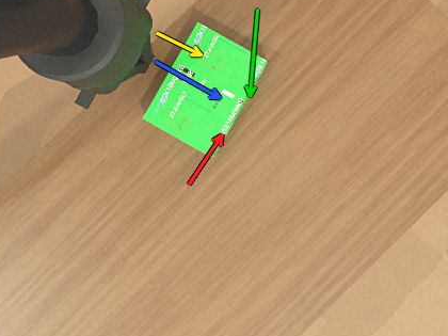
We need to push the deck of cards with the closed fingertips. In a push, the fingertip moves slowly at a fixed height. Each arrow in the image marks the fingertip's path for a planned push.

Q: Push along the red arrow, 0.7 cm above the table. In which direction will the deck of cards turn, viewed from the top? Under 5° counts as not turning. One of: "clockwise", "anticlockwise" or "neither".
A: anticlockwise
